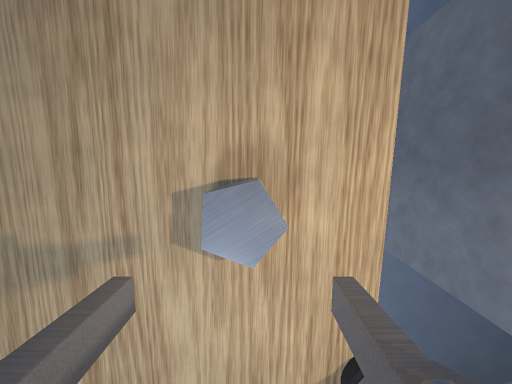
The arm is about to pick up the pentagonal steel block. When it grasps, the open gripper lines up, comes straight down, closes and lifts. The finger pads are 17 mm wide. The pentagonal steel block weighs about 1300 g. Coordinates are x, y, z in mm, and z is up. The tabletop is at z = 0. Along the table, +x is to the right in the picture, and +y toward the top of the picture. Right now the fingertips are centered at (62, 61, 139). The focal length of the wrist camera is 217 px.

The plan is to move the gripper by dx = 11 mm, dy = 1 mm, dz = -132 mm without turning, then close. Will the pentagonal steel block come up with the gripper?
No

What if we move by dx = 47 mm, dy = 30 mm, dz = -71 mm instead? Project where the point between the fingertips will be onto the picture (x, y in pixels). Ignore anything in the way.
(306, 198)

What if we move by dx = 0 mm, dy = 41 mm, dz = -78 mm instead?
(243, 183)

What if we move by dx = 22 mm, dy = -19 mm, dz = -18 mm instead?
(278, 307)

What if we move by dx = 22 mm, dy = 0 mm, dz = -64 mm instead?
(272, 241)
